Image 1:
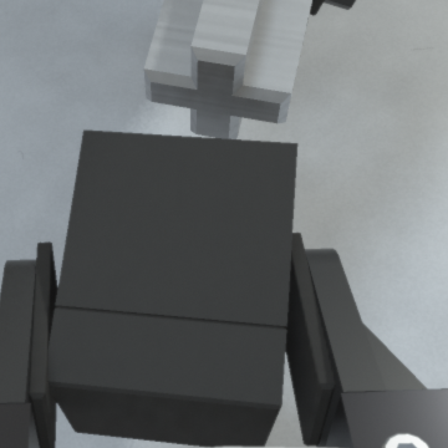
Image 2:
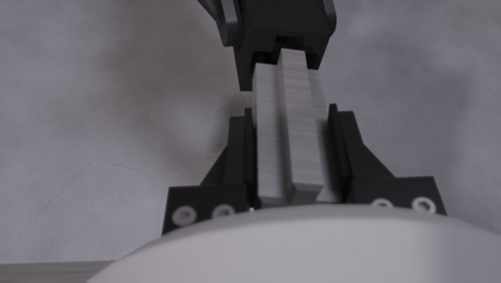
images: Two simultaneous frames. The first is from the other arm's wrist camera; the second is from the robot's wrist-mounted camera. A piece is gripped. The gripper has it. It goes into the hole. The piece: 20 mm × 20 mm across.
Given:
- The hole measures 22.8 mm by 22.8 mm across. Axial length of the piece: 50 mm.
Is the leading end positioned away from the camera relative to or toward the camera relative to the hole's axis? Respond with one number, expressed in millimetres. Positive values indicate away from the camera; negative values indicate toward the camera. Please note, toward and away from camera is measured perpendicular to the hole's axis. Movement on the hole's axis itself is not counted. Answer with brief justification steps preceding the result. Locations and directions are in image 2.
Image 2: leading end at (285, 73), hole at (283, 63)
Image 1: leading end at (214, 102), hole at (189, 187)
Let g be the gap along the axis, d the offset away from image 2's camera, and s the offset to the right in image 2
s ≈ -0.1 mm
In image 2 it looks 2.9 mm out along the axis: 0.66 g + 0.75 d = 2.9
In image 1 it looks 11.8 mm out along the axis: 0.88 g - 0.44 d + 0.17 s = 11.8
Solving: g = 10.7 mm, d = -5.5 mm
Answer: -5.5
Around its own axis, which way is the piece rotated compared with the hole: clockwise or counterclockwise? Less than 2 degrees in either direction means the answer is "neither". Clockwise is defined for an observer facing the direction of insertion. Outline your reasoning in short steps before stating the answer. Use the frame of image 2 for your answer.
Across its leading end, its midline runs from (257, 69) to (312, 76)
Matched to the hole, that would run from (257, 69) to (312, 76)
So it's rolled about 0°
Answer: neither
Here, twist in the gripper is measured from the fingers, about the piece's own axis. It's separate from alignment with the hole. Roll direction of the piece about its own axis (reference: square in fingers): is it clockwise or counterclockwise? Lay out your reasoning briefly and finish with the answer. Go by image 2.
Across its leading end, its midline runs from (257, 69) to (312, 76)
Square in the fingers, that would run from (257, 74) to (313, 71)
So it's rolled about 13° clockwise
Answer: clockwise
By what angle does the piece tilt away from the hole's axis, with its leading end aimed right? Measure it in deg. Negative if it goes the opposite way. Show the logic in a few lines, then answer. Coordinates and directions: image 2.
Leading end at (285, 73)
30 mm back along its center line: (292, 145)
If it were straight, that would be at (305, 146)
The difference has a component of 12.9 px left
At about 3.73 px/mm, that's 12.9 / 3.73 = 3.5 mm
Its tail end leans asin(3.5 / 30) = 7° that way, so its leading end points right
Answer: 7
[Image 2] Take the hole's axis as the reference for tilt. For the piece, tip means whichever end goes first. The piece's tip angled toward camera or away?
away
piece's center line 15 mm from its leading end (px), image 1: (236, 14)
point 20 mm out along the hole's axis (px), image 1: (202, 66)
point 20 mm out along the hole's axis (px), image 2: (294, 105)
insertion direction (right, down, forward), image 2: [-0.13, -0.77, 0.63]
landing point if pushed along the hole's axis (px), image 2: (279, 52)
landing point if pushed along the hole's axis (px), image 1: (207, 171)
